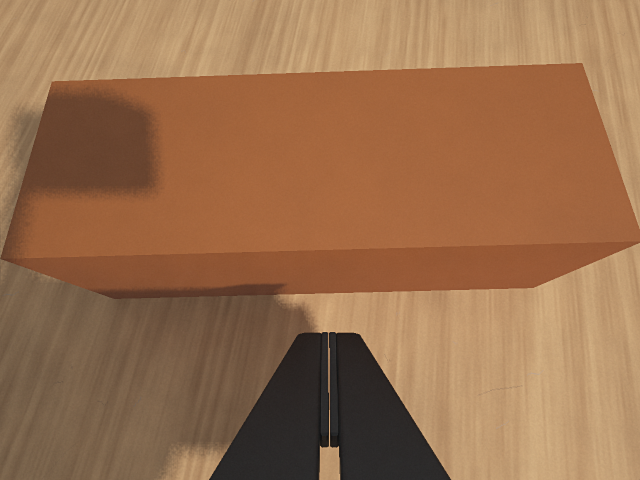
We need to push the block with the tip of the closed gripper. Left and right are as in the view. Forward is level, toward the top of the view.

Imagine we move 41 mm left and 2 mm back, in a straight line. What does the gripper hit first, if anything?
Nothing

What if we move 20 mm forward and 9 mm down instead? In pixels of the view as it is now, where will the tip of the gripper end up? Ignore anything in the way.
(328, 274)

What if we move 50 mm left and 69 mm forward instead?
(178, 127)
